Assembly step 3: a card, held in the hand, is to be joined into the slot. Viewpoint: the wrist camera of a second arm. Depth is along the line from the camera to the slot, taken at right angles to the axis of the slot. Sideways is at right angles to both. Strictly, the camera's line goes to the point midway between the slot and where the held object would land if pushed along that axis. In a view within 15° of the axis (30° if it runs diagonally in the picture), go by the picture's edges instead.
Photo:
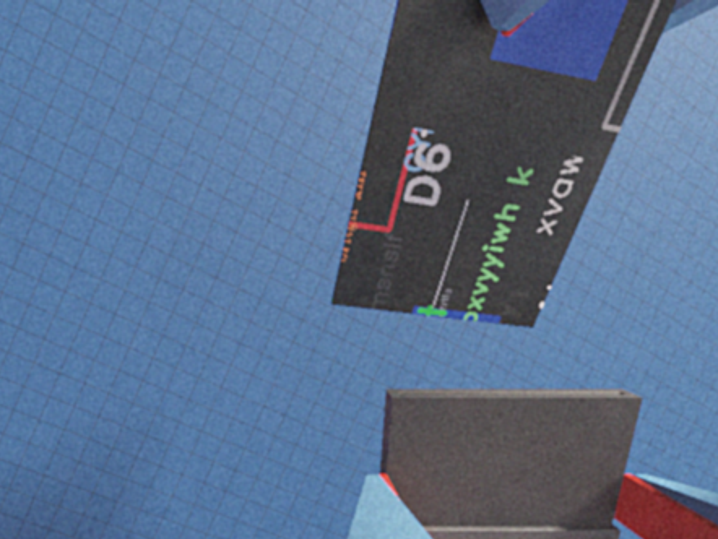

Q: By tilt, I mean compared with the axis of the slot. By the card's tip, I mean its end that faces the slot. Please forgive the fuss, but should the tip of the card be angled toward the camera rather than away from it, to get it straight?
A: Yes

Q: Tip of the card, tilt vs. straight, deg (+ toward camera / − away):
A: -7°

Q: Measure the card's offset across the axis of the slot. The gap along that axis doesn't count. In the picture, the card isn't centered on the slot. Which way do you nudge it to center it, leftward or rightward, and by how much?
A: Rightward, 19.6 mm

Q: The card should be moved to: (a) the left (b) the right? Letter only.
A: b

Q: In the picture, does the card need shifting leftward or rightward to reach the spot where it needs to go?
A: It needs shifting rightward.

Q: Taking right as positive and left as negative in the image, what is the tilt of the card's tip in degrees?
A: -12°
